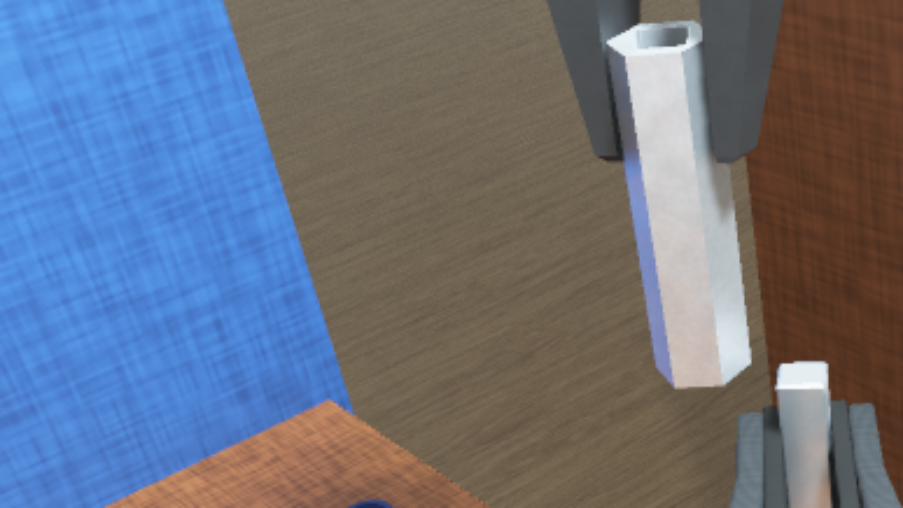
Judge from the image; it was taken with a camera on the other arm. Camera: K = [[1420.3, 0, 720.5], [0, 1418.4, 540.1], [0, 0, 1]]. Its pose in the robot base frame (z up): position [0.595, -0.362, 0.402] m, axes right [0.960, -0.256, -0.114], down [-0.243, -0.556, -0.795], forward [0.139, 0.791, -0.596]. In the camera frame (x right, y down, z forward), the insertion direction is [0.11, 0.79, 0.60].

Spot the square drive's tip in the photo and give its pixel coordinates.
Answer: [801, 373]
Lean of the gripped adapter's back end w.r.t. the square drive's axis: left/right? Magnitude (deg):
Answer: 0°
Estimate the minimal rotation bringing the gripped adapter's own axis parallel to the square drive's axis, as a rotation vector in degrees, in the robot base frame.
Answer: [0, 0, 0]
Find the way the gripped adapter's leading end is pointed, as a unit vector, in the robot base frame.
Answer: [0.00, 0.00, -1.00]
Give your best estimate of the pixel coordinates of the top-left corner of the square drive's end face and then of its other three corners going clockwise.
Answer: [782, 363], [823, 361], [821, 383], [779, 384]
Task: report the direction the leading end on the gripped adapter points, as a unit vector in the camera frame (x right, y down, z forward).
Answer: [0.11, 0.79, 0.60]
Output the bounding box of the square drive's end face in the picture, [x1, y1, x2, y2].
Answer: [779, 361, 823, 384]
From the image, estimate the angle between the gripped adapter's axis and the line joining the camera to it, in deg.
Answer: 60°
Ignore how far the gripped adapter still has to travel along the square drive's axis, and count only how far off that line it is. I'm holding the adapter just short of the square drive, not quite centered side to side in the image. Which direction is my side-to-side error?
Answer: Leftward.
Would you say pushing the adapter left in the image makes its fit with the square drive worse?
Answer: Yes
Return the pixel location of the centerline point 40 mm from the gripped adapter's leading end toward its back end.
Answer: [663, 69]
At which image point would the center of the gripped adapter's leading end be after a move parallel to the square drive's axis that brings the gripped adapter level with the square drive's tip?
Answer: [703, 368]
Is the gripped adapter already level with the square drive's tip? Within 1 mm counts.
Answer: yes
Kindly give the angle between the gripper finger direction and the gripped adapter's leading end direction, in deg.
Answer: 14°
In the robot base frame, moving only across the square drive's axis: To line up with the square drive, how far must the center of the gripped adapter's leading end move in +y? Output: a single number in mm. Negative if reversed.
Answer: -6.9
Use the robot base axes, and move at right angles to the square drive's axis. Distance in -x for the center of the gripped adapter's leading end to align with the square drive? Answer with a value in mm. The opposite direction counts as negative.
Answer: -11.5
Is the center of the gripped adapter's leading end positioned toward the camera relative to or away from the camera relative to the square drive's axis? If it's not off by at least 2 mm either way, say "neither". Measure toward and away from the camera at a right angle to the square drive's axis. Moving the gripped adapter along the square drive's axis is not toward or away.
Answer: away
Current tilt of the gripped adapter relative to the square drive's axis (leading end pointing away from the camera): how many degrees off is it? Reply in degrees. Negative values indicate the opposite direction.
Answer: 0
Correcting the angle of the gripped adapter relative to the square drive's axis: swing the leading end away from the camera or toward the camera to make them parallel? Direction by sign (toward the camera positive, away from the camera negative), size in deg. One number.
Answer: 0
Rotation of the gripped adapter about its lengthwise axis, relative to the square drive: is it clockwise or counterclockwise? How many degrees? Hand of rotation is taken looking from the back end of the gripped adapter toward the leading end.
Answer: 0°
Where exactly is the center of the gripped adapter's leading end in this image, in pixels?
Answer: [703, 367]
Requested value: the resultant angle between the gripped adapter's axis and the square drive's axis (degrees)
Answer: 0°
